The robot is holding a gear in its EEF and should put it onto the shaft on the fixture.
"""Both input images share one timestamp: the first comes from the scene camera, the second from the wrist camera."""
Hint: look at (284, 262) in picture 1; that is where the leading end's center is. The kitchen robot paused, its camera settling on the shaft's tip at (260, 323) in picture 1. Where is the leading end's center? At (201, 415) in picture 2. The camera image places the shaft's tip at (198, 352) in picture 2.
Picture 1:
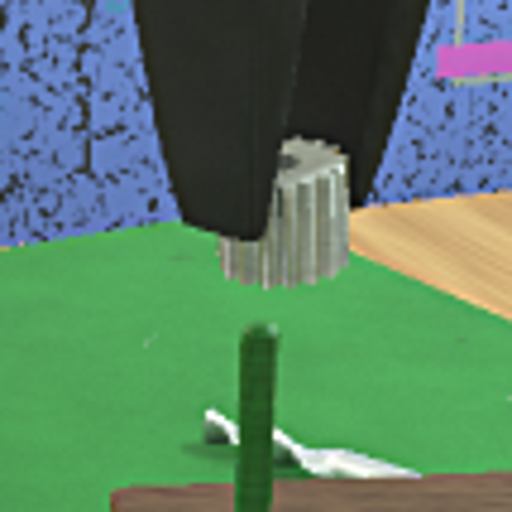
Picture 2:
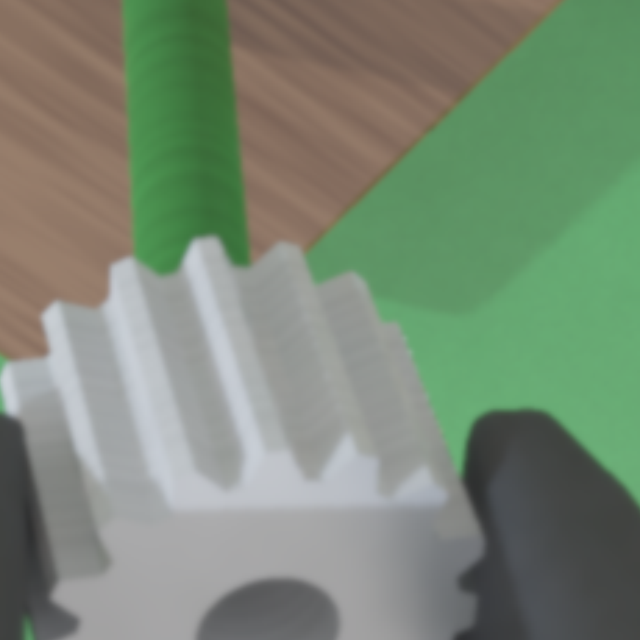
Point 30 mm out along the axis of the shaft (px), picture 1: (268, 137)
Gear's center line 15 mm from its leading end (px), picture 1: (280, 171)
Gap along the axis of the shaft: 11 mm
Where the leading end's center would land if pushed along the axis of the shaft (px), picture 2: (192, 289)
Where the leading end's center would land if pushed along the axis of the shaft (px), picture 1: (281, 328)
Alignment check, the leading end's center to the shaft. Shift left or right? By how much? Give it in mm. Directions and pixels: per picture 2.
0 mm
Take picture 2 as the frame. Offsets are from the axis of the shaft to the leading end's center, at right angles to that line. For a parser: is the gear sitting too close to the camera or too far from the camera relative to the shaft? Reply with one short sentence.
It is too close to the camera.
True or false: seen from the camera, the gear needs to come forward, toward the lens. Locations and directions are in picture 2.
False
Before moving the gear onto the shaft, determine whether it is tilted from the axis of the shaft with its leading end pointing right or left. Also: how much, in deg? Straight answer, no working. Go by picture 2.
Left, 8°
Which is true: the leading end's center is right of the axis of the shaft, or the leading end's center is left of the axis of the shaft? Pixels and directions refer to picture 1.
Right
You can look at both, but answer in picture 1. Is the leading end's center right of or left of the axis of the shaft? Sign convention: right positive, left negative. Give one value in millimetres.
3
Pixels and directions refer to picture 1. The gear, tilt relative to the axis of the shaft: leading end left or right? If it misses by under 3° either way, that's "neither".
Right
